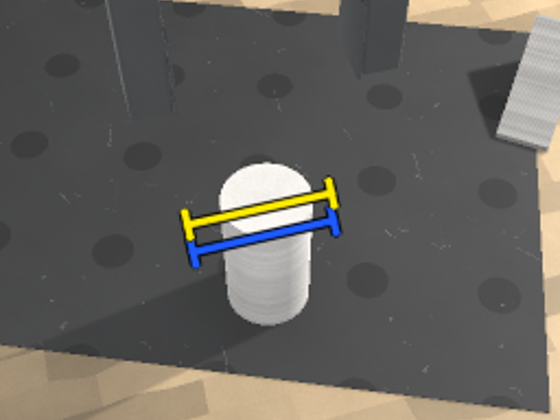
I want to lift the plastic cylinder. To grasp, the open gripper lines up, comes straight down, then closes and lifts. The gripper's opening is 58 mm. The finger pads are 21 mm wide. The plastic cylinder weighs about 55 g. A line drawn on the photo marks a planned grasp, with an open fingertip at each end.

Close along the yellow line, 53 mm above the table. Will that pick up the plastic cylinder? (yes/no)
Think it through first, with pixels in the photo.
Open fingertips: (187, 224) and (331, 193)
Way in: clear.
The fingers overlap it by 10 mm from their tips.
Width at the pads: 34 mm
Once gripped, the pads press on it head-on.
Weight: about 55 g
Center of mass: (267, 247), 4 mm horizontally from the middle of where it's gripped
The pads can hold that.
Answer: yes
